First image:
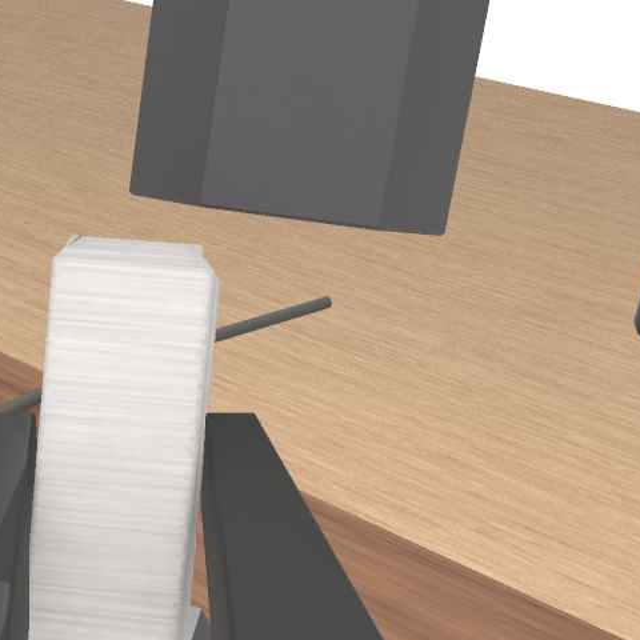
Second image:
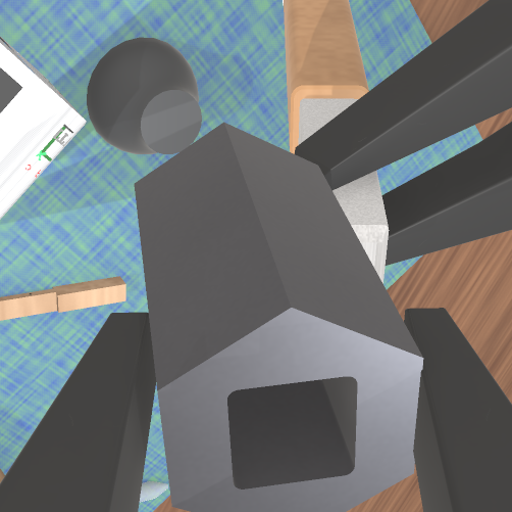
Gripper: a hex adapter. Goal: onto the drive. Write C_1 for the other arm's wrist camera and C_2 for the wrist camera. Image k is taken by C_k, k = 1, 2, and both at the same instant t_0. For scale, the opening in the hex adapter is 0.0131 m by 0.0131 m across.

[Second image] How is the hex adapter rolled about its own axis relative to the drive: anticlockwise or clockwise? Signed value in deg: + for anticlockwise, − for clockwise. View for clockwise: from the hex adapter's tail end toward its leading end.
2

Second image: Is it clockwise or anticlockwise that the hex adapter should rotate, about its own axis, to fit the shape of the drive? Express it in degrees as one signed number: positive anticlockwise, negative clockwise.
-2

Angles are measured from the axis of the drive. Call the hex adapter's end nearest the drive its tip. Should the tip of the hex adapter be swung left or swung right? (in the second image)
It should be swung right.

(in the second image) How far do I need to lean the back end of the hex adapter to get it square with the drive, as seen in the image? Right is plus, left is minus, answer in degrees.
-10°

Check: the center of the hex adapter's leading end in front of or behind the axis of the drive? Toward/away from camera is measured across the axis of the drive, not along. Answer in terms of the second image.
in front

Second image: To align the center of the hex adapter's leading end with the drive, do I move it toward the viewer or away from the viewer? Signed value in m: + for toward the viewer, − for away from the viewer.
-0.0123

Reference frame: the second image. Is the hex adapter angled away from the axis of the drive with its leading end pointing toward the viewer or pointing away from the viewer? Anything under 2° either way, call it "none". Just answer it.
away

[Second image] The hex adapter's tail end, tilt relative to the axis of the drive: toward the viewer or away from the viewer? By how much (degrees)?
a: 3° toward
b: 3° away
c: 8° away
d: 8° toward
a
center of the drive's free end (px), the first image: (142, 247)
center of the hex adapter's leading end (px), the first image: (284, 215)
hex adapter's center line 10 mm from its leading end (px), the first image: (301, 107)
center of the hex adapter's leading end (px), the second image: (229, 222)
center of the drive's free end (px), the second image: (347, 266)
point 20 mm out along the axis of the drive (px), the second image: (356, 341)
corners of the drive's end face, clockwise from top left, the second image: (315, 237), (383, 237), (377, 293), (313, 293)
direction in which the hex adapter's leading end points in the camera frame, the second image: [-0.16, -0.57, 0.81]
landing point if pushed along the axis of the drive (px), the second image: (231, 202)
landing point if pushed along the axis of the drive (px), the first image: (278, 279)

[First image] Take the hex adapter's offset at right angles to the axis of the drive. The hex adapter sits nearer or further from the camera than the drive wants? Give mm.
Further, 17.7 mm.
